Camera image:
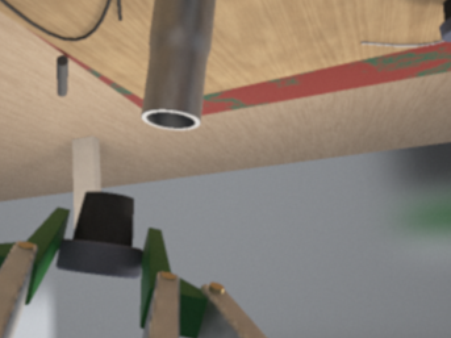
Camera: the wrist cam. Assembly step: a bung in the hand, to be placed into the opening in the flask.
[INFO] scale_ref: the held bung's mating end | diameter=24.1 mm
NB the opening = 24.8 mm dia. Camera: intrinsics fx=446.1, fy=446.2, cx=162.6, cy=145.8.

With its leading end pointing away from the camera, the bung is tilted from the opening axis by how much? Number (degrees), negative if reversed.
0
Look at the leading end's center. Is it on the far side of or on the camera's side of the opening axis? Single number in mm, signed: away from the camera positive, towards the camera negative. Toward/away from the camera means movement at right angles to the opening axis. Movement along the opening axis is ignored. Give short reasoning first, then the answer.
Leading end at [109, 196], opening at [170, 120]
Gap along the axis ≈ 44.7 mm
Pushed straight in, it lands at [124, 96]
Its miss has a component of 17.2 px towards the camera
Scale that way ≈ 0.72 px/mm
Offset = 17.2 / 0.72 = 23.9 mm
Answer: -23.9
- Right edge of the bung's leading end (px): [134, 199]
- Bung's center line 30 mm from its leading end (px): [98, 270]
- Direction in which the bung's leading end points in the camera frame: [0.12, -0.96, 0.26]
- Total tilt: 0°
